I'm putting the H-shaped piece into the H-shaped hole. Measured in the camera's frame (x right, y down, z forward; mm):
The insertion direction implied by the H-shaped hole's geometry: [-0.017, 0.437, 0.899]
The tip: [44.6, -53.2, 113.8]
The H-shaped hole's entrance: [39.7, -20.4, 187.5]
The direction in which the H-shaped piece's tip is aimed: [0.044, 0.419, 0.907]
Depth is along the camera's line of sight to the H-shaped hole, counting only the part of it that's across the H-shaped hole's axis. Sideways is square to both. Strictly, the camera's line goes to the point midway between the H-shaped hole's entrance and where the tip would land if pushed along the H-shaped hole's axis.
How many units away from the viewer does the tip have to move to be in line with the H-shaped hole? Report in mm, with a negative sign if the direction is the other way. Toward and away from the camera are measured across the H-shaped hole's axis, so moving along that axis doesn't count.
0.9
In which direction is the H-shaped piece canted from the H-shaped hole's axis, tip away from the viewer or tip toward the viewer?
away
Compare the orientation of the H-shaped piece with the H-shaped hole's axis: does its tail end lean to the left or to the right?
left
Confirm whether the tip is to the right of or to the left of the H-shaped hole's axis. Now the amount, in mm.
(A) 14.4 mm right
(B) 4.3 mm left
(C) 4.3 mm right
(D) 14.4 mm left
C
